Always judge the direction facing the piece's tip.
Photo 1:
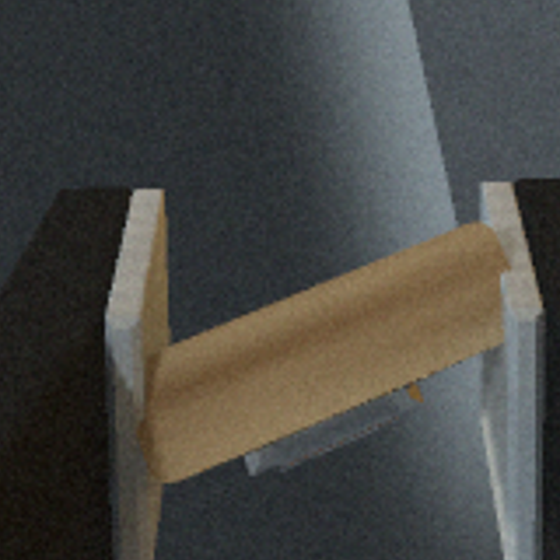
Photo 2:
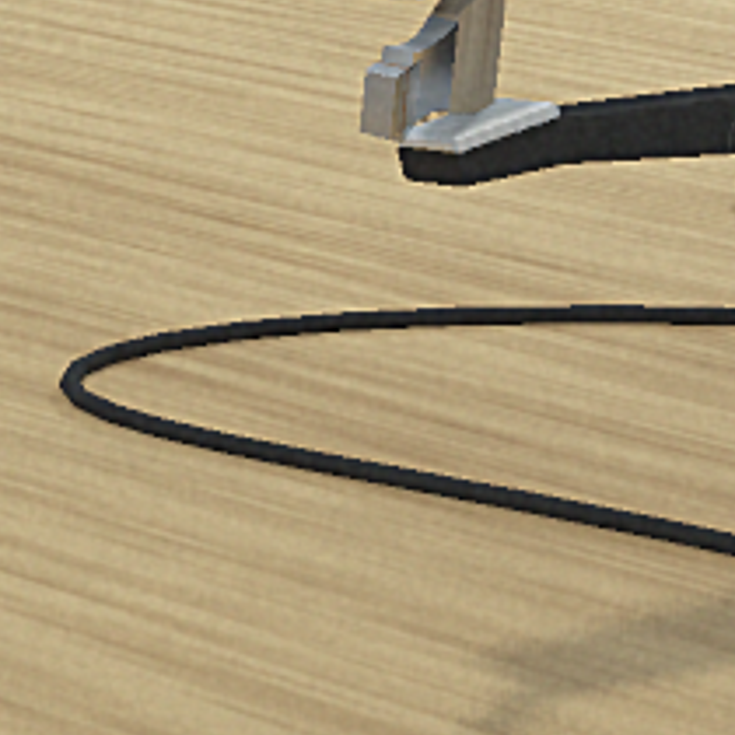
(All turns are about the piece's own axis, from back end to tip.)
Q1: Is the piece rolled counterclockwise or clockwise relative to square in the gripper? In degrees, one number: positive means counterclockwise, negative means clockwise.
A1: -21

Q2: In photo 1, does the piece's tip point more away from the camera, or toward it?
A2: away

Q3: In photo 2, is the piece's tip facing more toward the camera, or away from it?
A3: toward
